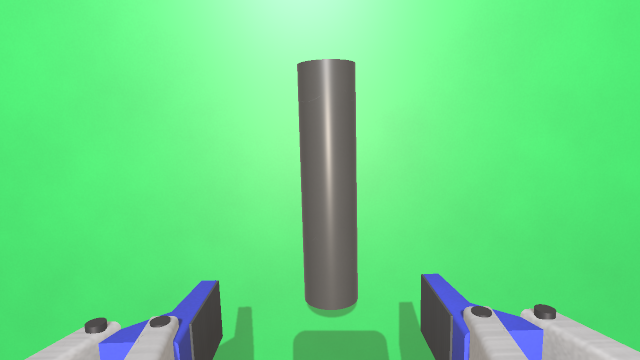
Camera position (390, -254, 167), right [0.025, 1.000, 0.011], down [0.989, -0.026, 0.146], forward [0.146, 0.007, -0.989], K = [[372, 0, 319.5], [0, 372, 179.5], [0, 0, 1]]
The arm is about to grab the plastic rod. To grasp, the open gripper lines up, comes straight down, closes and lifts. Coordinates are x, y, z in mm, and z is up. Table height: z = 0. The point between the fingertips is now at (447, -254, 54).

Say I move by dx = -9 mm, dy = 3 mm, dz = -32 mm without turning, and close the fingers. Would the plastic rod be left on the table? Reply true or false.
true
